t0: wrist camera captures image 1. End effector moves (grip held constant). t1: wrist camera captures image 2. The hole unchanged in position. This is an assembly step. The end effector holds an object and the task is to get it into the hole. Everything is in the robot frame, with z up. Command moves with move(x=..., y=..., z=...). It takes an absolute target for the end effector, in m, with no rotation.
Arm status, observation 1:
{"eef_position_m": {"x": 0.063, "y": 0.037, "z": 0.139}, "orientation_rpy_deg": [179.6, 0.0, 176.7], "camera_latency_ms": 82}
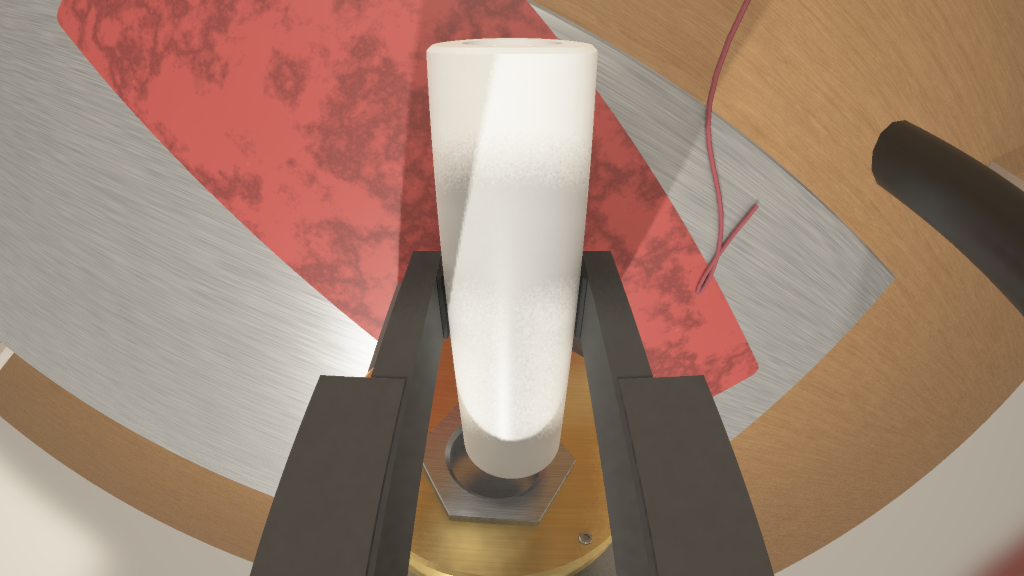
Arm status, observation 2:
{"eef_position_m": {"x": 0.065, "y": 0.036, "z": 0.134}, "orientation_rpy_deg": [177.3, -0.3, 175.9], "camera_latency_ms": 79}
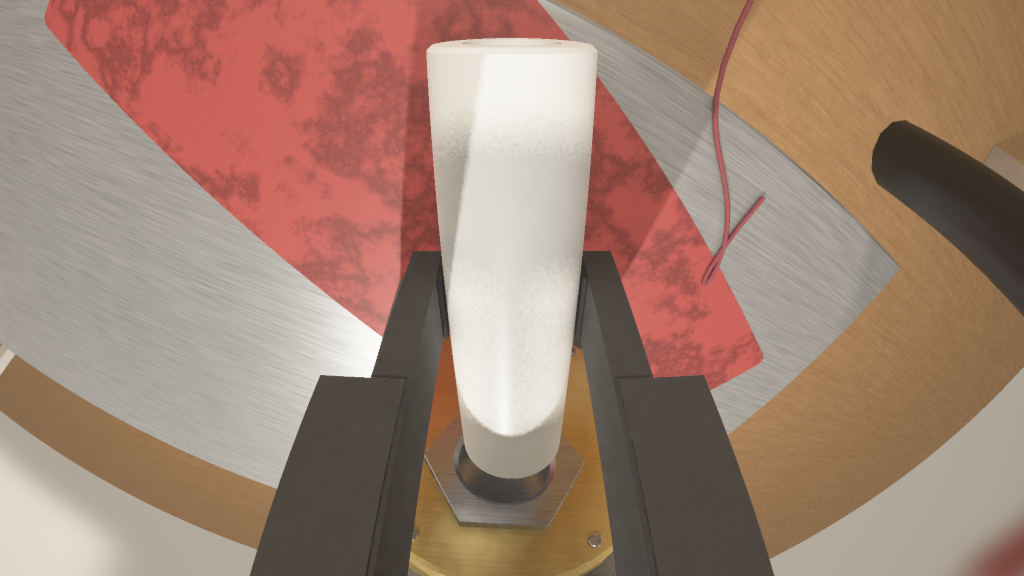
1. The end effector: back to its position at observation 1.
move(x=0.063, y=0.037, z=0.139)
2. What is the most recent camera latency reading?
79 ms
